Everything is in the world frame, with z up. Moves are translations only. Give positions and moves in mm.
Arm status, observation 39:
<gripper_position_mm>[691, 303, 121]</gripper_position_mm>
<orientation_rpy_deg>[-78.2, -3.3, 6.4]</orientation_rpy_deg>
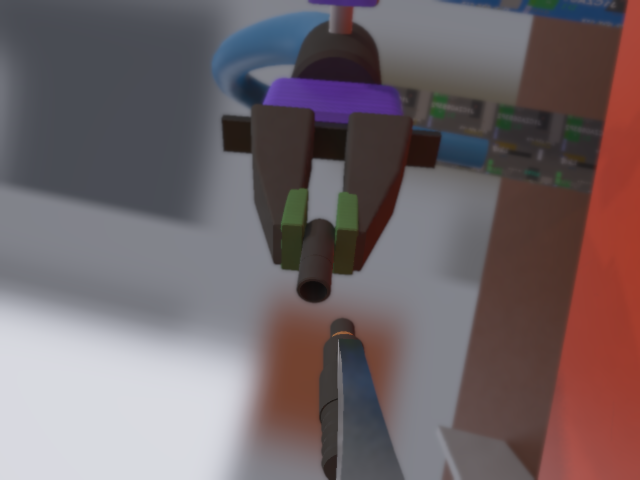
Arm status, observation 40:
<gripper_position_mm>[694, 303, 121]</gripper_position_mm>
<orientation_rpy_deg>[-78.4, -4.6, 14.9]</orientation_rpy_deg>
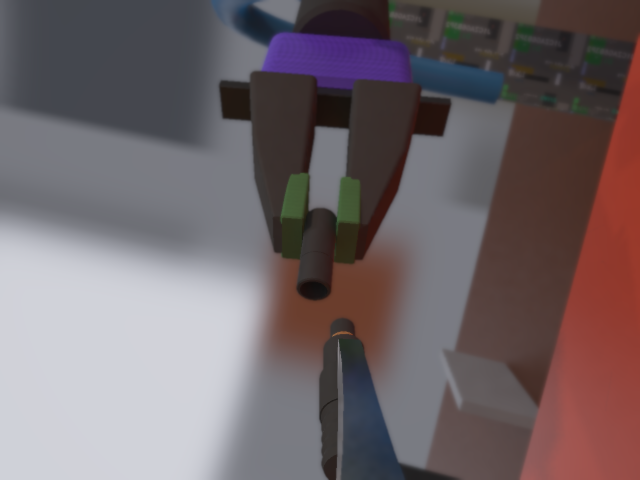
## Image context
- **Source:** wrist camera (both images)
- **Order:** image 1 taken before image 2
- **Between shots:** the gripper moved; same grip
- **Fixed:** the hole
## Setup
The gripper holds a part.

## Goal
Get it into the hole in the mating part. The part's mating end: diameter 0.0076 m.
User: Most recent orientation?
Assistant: [-78.4, -4.6, 14.9]
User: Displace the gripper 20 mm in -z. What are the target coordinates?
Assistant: [694, 303, 101]
